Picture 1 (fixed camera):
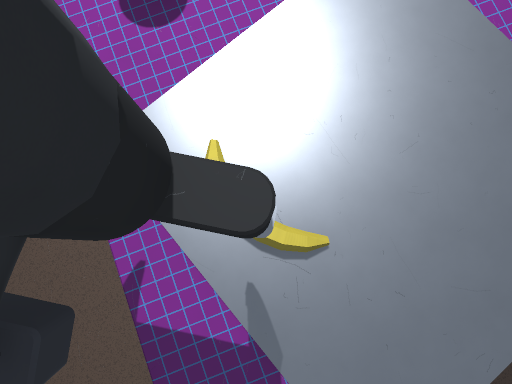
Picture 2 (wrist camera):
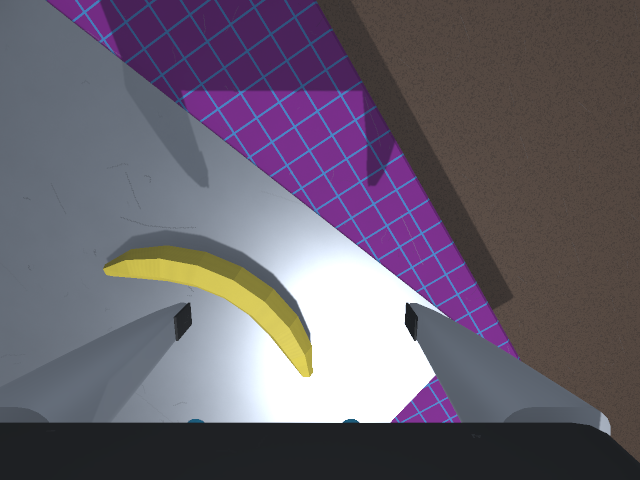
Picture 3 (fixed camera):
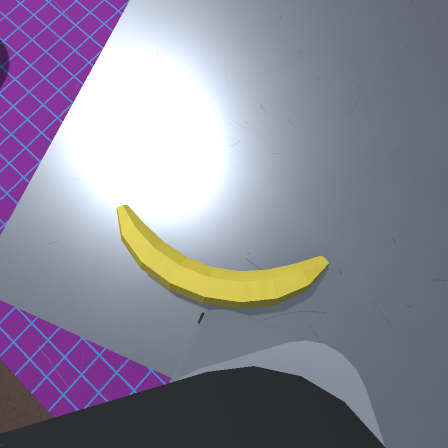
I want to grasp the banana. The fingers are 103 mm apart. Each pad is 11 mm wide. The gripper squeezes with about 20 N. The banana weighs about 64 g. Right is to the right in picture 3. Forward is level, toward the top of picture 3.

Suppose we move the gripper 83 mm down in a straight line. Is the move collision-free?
No.
